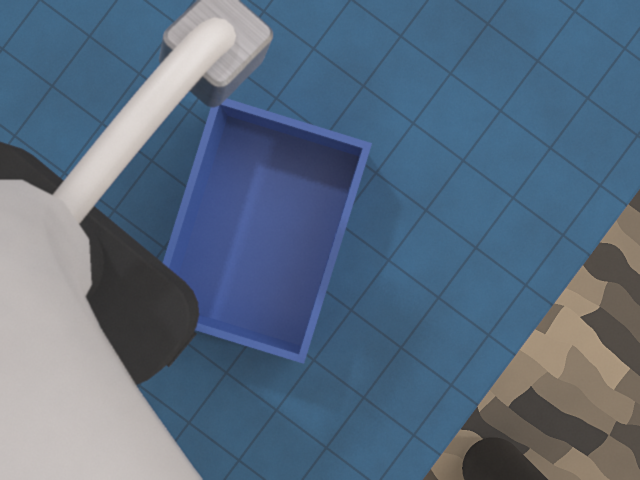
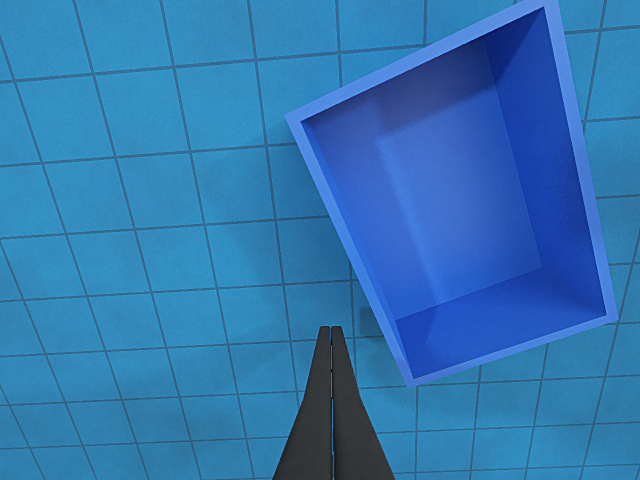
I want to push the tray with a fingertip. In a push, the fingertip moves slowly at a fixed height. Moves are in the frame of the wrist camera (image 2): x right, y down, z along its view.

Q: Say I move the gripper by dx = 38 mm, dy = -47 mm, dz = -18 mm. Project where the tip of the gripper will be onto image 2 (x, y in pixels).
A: (420, 243)

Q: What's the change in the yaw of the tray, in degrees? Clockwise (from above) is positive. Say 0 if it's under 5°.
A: 0

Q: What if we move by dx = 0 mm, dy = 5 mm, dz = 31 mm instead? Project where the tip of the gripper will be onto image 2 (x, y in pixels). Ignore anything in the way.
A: (329, 333)

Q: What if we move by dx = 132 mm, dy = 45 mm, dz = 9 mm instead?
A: (592, 424)

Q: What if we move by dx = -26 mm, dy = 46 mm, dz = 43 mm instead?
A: (285, 396)

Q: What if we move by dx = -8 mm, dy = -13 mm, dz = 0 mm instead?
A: (314, 313)
